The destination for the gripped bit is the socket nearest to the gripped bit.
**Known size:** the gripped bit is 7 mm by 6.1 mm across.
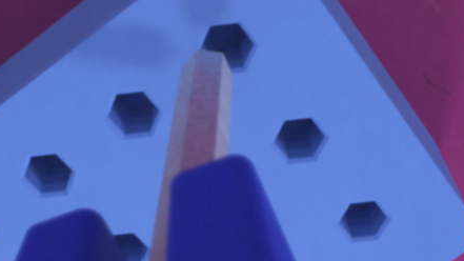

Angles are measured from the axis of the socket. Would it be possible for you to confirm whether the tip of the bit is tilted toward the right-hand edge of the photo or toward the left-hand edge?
It is tilted toward the right-hand edge.
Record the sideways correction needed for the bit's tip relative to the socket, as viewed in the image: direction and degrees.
Left, 3°
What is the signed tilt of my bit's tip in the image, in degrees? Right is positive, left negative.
3°
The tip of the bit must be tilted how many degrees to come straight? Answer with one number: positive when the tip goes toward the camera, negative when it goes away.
-2°
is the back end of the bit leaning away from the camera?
yes
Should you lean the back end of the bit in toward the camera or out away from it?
toward
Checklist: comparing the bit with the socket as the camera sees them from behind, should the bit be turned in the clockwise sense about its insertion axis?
No
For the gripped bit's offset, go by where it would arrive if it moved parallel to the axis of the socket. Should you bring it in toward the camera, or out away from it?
In toward the camera
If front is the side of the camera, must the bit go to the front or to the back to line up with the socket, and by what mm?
To the front, 1.0 mm.
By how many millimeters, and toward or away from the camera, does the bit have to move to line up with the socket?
1.0 mm toward the camera.
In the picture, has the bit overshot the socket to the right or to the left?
It has overshot to the left.
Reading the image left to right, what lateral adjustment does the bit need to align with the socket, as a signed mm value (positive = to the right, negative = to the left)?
+2.8 mm
